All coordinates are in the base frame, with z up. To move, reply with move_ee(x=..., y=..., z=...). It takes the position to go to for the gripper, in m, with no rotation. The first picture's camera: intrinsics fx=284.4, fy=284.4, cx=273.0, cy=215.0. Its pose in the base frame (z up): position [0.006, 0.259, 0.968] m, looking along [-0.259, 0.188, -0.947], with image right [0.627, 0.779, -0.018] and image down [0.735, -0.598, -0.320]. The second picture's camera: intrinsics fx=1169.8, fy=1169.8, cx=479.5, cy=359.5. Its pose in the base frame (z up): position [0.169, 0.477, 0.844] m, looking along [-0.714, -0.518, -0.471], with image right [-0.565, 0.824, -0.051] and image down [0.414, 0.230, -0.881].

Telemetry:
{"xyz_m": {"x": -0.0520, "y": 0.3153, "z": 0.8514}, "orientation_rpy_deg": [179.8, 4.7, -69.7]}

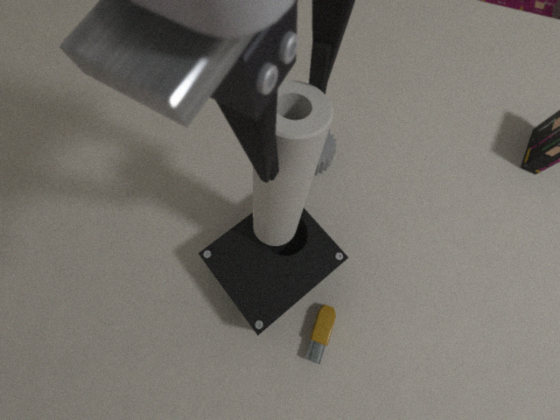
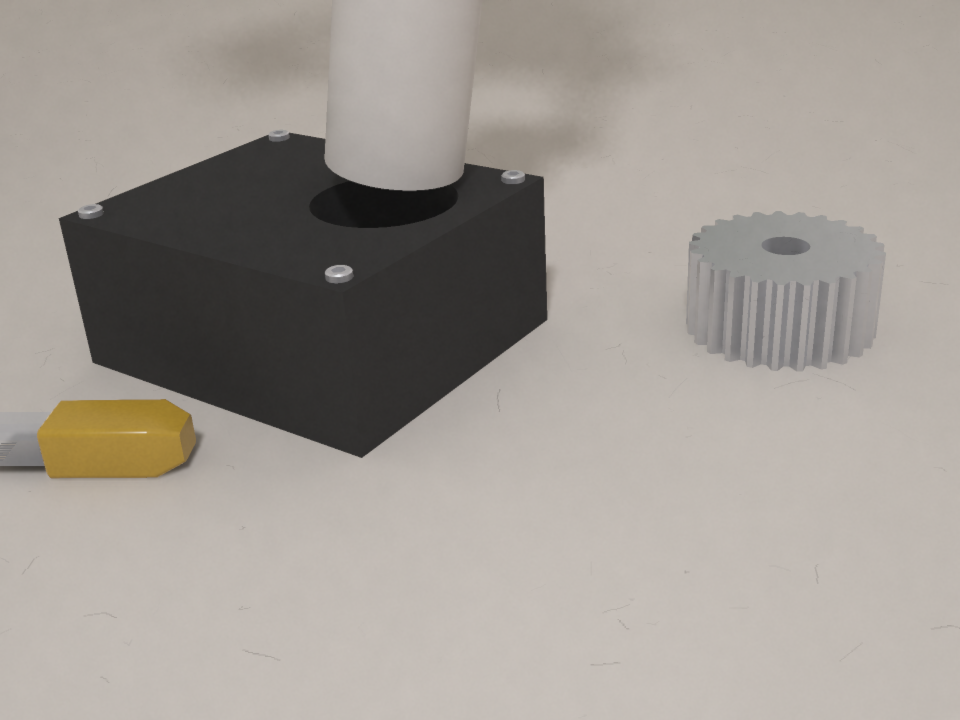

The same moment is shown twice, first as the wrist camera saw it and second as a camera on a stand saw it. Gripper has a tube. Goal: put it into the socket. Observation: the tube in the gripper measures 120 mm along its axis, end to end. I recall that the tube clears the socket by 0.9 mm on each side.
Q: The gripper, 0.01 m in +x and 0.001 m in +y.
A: move_ee(x=-0.0420, y=0.3163, z=0.8514)

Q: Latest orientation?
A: [179.8, 4.7, -69.7]
